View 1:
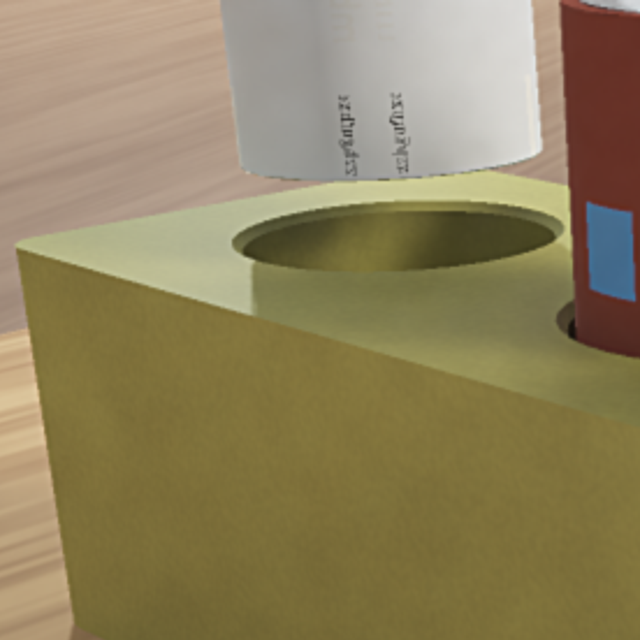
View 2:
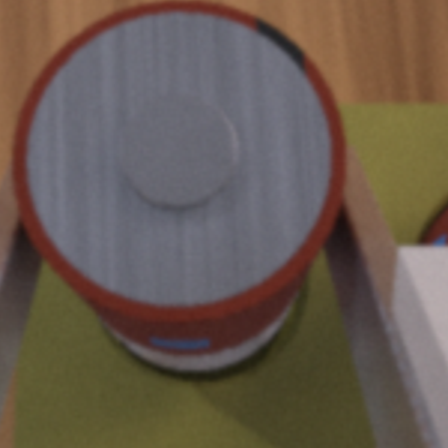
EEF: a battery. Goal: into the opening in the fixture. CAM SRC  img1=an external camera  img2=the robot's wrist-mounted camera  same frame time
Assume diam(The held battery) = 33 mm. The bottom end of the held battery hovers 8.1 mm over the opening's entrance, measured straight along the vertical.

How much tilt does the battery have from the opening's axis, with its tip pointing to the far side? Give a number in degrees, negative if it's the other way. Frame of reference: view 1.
-2
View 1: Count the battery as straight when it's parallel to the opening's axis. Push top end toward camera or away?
toward
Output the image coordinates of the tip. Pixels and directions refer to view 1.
(392, 158)
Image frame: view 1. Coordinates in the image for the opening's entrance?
(400, 233)
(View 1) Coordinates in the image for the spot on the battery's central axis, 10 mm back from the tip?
(383, 65)
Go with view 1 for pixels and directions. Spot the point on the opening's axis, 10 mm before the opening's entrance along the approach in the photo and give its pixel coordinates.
(392, 142)
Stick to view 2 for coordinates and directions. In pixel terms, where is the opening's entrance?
(199, 276)
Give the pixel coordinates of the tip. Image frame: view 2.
(194, 264)
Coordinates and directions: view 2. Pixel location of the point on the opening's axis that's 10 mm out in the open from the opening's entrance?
(200, 266)
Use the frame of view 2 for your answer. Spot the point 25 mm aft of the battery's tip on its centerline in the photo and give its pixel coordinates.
(189, 231)
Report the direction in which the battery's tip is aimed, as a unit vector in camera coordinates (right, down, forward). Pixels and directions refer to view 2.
[0.03, 0.25, 0.97]
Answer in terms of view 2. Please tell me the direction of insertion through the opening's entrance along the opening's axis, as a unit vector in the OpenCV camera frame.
[0.00, 0.25, 0.97]
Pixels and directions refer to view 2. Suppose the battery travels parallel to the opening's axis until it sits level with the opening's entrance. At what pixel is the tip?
(193, 273)
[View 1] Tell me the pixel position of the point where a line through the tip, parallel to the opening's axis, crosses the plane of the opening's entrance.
(398, 231)
